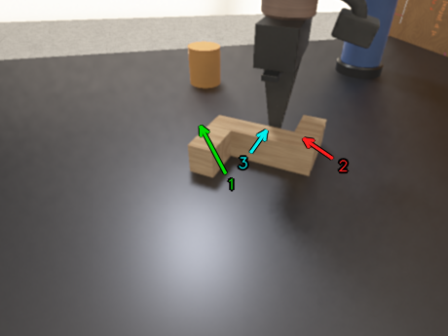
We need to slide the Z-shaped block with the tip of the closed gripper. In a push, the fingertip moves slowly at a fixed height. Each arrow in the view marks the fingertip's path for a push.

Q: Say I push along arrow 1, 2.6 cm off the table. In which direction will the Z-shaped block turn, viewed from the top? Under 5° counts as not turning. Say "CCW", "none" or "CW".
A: CW
